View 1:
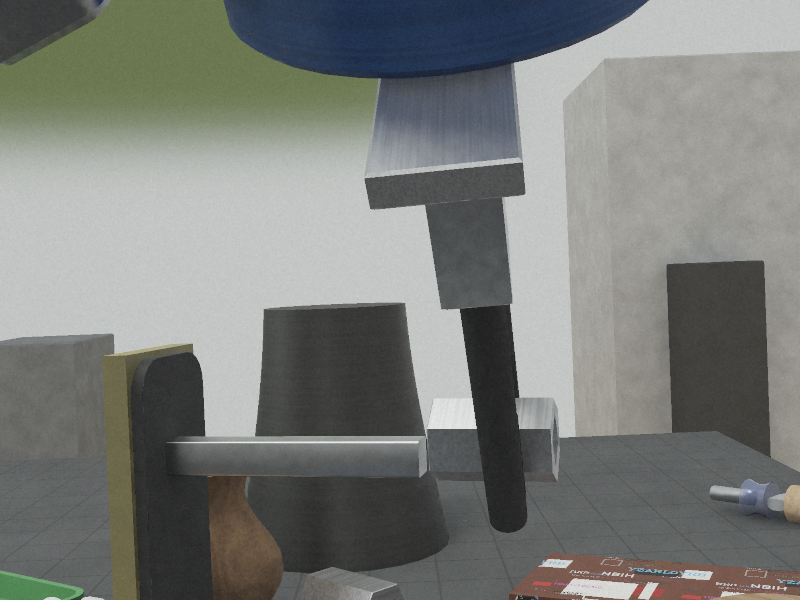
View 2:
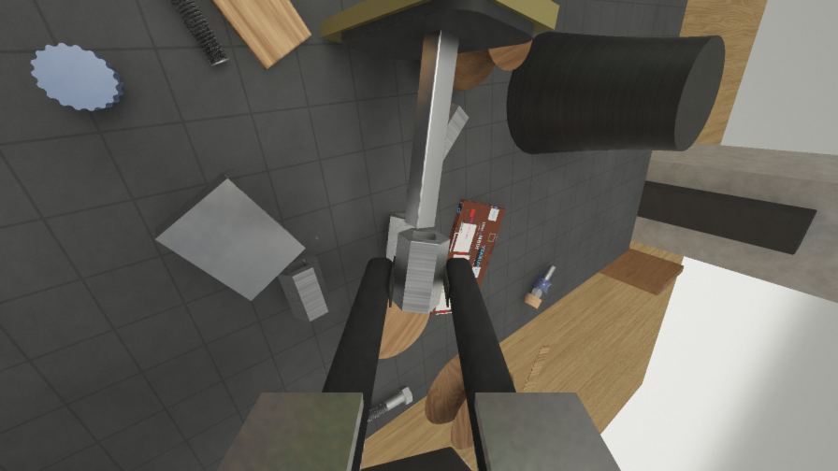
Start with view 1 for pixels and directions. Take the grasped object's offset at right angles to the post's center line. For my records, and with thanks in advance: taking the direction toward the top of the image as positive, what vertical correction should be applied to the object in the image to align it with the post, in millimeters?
-4.3 mm
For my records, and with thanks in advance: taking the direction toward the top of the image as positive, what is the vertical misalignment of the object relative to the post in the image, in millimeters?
+4.3 mm
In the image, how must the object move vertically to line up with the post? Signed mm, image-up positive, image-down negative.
-4.3 mm
